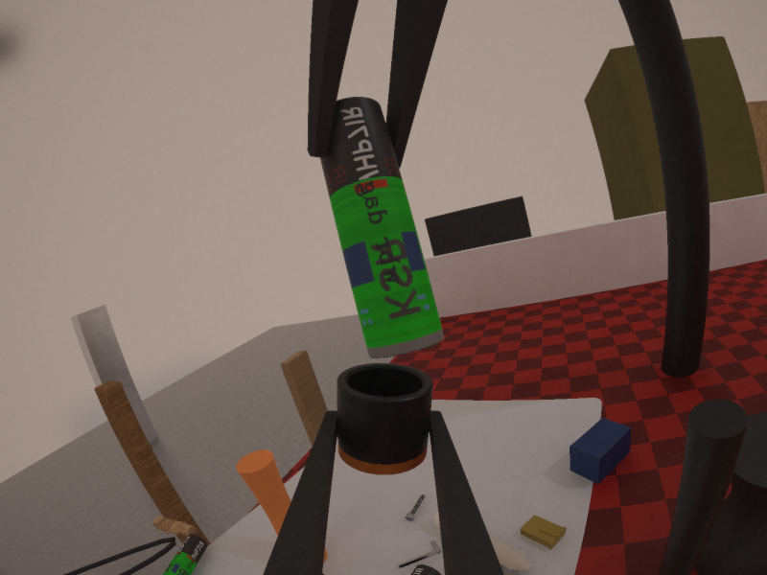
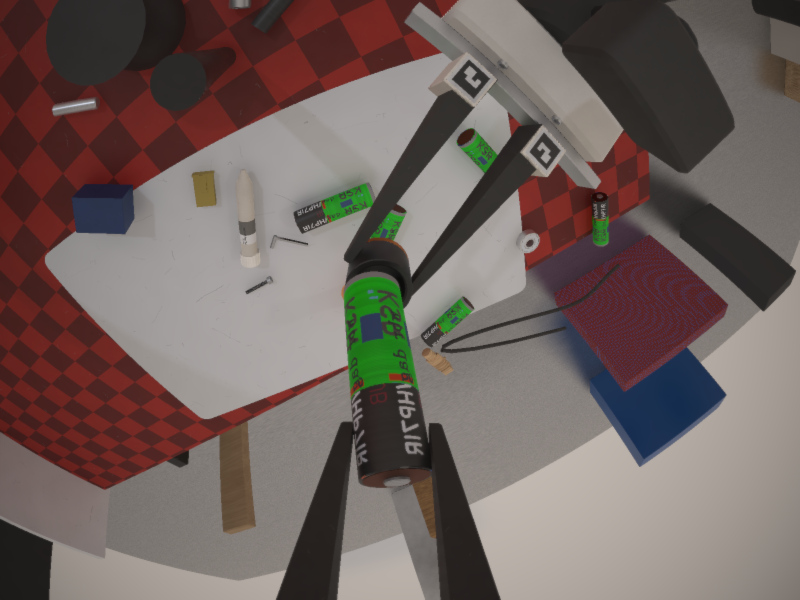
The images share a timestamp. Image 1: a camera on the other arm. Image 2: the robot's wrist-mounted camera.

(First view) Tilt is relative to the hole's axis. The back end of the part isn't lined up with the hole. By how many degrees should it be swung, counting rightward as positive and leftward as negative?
+17°
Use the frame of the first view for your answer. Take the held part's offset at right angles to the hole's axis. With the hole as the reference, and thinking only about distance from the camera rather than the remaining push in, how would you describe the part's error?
Closer to the camera than the target
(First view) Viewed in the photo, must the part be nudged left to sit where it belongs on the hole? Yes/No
Yes
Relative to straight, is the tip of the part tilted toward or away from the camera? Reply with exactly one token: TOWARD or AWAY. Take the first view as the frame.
TOWARD
